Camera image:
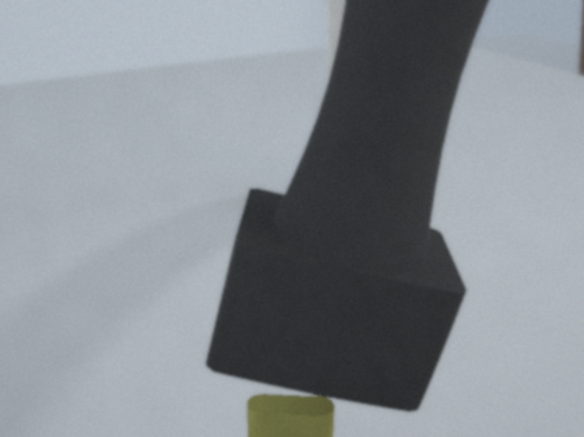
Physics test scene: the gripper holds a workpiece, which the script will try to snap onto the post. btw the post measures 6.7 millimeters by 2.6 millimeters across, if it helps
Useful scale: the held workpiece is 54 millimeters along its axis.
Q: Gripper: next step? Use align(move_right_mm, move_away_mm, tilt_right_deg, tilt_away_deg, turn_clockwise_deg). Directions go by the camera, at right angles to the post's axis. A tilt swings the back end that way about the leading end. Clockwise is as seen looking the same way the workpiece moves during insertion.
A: align(-1.7, 0.0, -14, 1, 3)
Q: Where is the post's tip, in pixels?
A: (290, 404)
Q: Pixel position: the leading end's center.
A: (313, 354)
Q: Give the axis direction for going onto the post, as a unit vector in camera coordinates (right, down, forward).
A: [0.02, 0.98, 0.18]
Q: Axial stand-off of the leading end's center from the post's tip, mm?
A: 4.8 mm
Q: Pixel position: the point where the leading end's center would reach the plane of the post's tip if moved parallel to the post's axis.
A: (313, 405)
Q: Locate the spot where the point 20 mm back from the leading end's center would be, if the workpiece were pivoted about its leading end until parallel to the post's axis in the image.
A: (315, 82)
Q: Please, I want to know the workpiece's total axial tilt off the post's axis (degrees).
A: 14°
